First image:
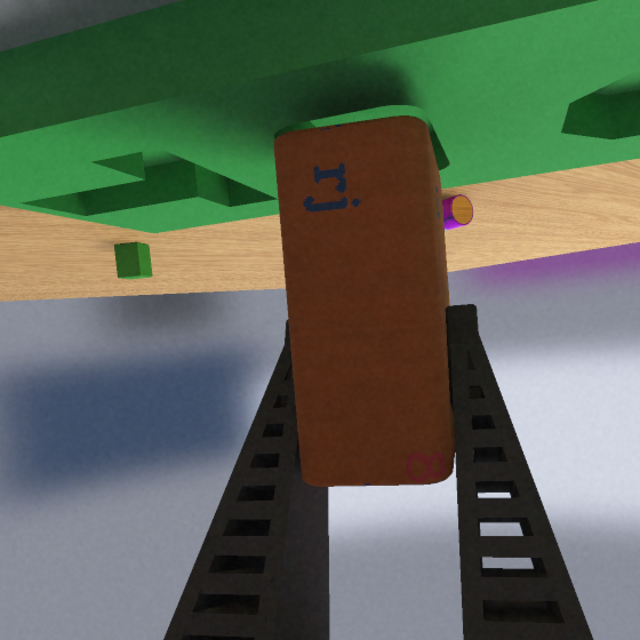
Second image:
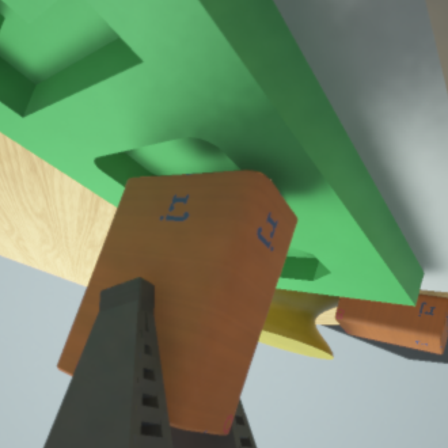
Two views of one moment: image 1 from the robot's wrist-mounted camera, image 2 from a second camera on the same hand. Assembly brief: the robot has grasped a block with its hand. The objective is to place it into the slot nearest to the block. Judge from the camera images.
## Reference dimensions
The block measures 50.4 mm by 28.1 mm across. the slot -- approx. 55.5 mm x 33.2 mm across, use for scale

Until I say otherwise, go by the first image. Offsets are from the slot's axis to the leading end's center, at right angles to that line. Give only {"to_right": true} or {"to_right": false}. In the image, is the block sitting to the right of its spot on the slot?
{"to_right": false}

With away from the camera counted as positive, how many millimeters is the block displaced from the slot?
-16.8 mm

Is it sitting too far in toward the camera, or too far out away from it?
Too far in toward the camera
